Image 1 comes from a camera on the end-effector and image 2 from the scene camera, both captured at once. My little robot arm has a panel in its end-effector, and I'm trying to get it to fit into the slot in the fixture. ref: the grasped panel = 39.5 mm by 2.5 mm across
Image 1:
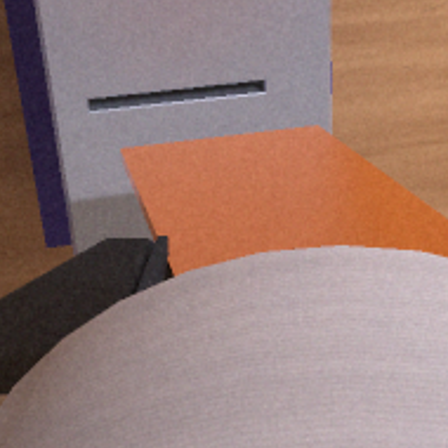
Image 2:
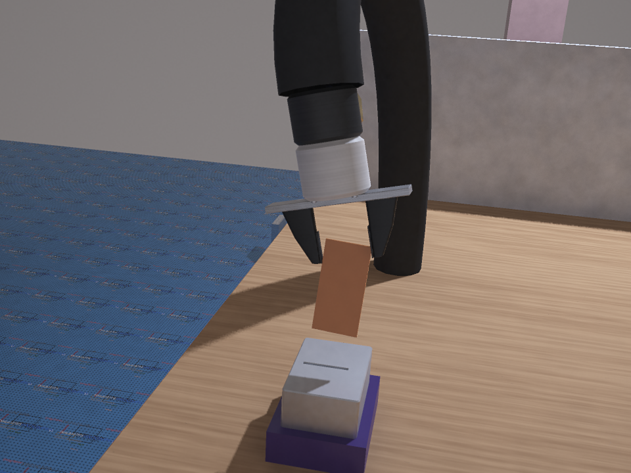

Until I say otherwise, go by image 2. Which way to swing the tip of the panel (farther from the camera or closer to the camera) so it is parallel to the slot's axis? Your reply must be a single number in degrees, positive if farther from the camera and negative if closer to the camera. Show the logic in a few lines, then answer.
Tip at (334, 332)
50 mm back along its center line: (343, 276)
If it were straight, that would be at (338, 279)
The difference has a component of 4.1 px farther from the camera
At about 0.47 px/mm, that's 4.1 / 0.47 = 8.7 mm
Its back end leans asin(8.7 / 50) = 10° that way, so its tip points closer to the camera
So: 10

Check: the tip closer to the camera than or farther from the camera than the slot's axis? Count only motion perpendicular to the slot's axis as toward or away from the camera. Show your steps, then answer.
Image 2: tip at (334, 332), slot at (325, 365)
Image 1: tip at (222, 142), slot at (178, 96)
Let g be the gap along the axis, d the offset away from image 2's camera, and s the offset to the right in image 2
s ≈ 5.5 mm
In image 2 it looks 28.5 mm out along the axis: 0.86 g + 0.51 d = 28.5
In image 1 it looks 11.1 mm out along the axis: 0.39 g - 0.92 d + 0.05 s = 11.1
Solving: g = 32.1 mm, d = 1.8 mm
So: farther

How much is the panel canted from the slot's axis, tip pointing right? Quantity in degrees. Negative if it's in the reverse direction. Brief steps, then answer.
Tip at (334, 332)
50 mm back along its center line: (343, 276)
If it were straight, that would be at (338, 279)
The difference has a component of 5.3 px right
At about 1.19 px/mm, that's 5.3 / 1.19 = 4.5 mm
Its back end leans asin(4.5 / 50) = 5° that way, so its tip points left
So: -5
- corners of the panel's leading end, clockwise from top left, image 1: (120, 148), (317, 124), (318, 137), (121, 161)
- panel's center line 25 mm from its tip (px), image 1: (252, 176)
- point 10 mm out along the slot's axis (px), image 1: (183, 113)
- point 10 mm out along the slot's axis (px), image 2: (326, 355)
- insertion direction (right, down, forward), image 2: [-0.05, 0.94, 0.34]
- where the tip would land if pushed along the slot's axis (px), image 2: (331, 365)
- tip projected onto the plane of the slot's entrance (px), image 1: (200, 83)

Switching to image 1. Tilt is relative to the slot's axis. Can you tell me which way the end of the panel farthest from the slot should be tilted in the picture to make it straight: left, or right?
Left

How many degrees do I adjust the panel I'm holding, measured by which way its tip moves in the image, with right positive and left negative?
6°
